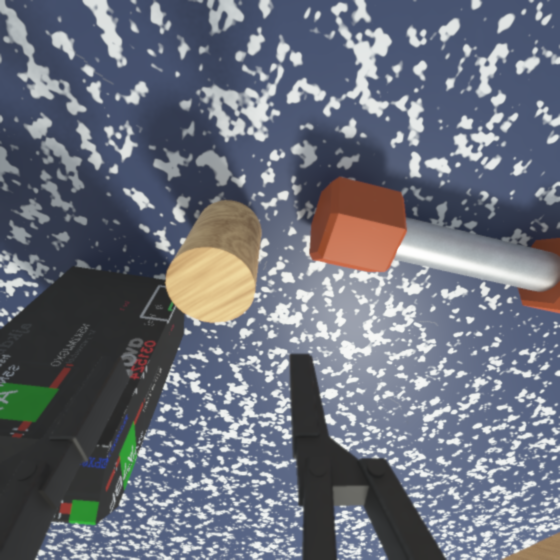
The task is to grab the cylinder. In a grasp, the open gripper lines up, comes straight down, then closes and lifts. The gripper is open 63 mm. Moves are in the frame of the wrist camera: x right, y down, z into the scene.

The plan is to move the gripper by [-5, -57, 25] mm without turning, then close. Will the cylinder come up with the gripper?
No

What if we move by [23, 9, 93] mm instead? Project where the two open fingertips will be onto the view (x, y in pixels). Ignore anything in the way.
[226, 343] and [319, 342]

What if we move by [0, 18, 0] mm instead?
[126, 415] and [289, 412]

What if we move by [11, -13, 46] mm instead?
[189, 319] and [308, 318]

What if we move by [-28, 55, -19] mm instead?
[13, 550] and [206, 547]

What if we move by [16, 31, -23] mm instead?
[142, 486] and [342, 484]

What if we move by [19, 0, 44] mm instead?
[202, 344] and [323, 342]

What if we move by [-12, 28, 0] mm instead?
[95, 440] and [258, 438]

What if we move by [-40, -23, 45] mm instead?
[91, 299] and [210, 298]
